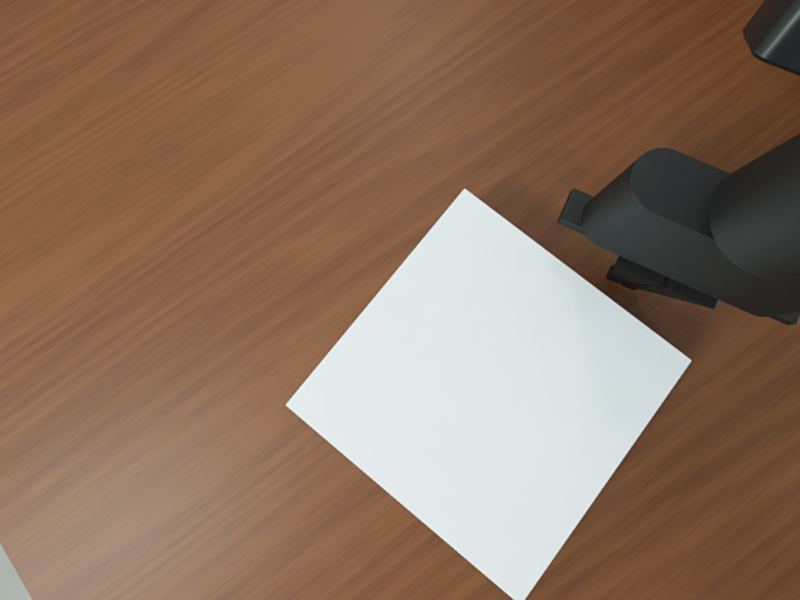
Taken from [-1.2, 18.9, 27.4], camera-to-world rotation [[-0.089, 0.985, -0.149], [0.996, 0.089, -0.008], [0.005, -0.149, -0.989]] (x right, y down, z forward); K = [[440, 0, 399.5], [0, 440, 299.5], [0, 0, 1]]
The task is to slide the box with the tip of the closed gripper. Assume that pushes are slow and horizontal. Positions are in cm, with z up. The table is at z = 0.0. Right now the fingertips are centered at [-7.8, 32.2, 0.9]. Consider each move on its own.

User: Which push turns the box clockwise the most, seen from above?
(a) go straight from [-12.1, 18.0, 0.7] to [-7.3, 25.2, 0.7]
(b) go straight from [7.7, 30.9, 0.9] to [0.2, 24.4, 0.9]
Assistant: (a)

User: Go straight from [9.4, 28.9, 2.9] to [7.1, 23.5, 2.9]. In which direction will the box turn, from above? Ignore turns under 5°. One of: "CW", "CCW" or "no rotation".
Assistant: CW

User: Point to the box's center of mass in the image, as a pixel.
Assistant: [482, 381]
